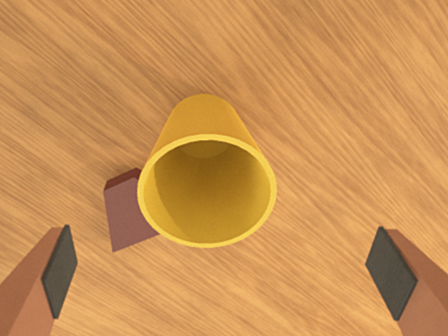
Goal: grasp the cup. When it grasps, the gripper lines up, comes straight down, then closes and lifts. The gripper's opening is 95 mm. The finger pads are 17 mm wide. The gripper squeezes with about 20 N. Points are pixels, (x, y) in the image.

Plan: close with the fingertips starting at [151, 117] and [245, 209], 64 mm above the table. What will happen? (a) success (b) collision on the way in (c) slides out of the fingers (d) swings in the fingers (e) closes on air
a
